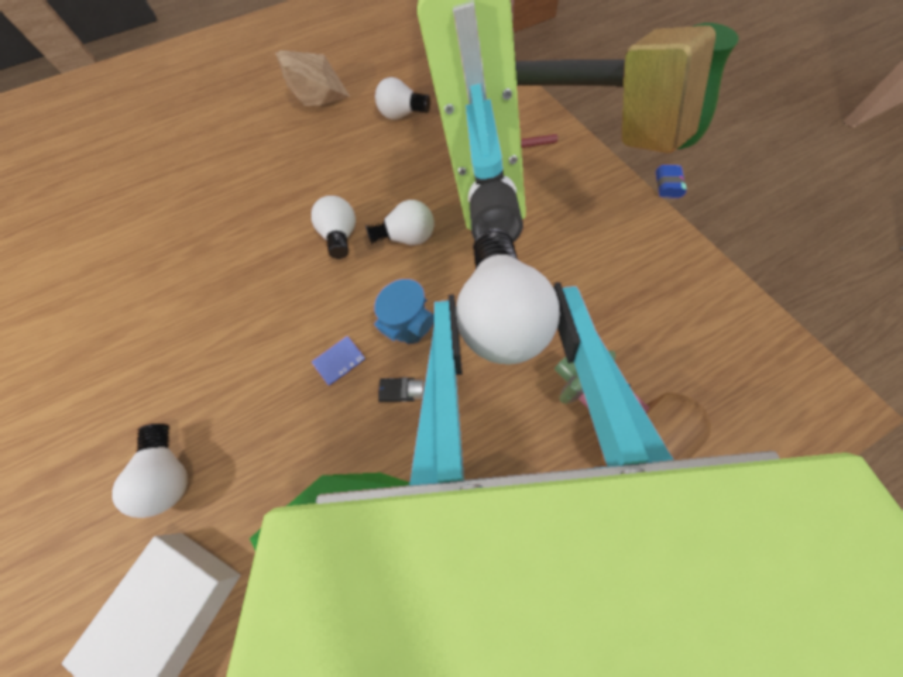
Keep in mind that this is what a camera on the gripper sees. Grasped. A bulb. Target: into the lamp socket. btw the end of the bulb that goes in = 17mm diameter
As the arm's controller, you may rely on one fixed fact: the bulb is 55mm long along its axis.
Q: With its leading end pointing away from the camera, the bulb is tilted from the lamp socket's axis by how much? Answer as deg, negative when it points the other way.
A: -1
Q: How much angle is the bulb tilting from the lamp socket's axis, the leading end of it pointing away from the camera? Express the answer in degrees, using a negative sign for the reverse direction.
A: -1
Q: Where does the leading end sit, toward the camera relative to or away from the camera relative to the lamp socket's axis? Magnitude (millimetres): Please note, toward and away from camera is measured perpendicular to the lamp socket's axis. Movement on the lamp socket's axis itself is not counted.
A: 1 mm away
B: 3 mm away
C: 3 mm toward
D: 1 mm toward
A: B
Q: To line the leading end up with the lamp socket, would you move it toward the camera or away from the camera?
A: toward
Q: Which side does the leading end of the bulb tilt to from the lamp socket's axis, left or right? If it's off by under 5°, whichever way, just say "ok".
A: ok
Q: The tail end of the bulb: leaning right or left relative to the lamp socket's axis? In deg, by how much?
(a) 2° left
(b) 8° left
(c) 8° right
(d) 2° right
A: d
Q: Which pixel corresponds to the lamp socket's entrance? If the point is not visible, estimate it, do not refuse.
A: (497, 228)
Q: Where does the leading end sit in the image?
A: (492, 244)
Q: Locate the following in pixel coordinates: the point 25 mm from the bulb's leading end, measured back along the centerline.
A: (501, 287)
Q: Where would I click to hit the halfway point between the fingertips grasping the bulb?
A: (503, 299)
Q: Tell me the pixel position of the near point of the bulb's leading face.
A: (490, 229)
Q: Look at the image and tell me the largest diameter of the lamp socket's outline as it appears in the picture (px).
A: 43
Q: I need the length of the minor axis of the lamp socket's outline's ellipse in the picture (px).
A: 36
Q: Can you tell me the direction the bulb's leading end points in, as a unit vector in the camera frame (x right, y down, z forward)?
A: [-0.07, -0.80, 0.60]
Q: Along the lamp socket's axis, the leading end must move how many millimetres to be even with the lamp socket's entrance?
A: 6 mm
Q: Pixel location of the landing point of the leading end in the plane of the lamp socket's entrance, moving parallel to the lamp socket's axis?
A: (491, 236)
